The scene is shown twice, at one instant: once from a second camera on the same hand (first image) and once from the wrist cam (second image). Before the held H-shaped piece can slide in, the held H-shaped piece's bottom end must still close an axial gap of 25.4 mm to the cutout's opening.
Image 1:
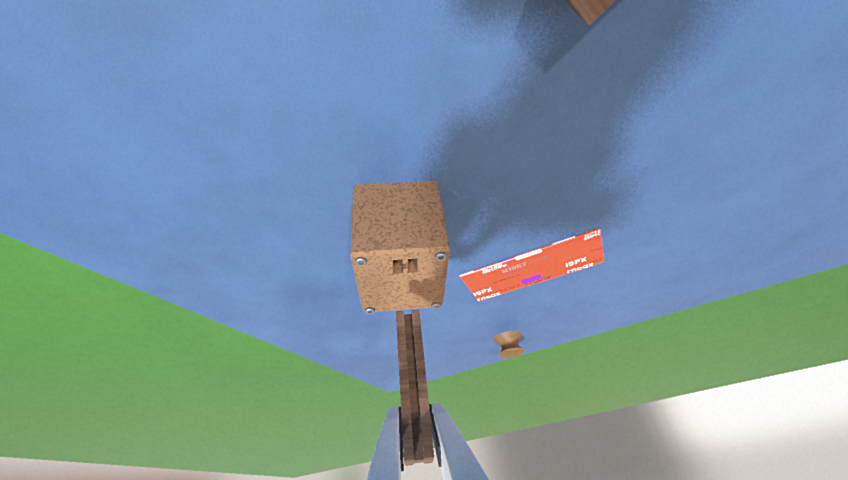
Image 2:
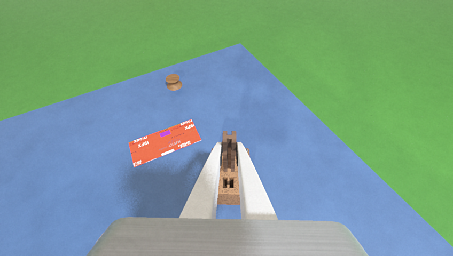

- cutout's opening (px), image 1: [405, 267]
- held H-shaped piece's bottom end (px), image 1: [407, 315]
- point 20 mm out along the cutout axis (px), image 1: [408, 297]
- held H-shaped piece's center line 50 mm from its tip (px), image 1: [415, 412]
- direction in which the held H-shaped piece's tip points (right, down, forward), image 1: [-0.10, -0.77, 0.63]
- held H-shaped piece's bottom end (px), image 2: [229, 166]
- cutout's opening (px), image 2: [228, 182]
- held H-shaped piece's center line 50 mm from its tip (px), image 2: [229, 146]
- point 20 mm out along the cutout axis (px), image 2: [228, 176]
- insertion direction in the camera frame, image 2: [0.01, 0.57, 0.82]
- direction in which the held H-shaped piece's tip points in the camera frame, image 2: [0.01, 0.57, 0.82]
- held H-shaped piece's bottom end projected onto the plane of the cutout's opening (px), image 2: [228, 174]
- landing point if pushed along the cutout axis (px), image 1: [404, 277]
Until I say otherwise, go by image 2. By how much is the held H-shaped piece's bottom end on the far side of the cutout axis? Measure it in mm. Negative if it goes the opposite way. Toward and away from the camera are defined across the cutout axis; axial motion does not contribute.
10.4
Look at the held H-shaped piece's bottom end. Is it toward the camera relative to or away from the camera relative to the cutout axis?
away
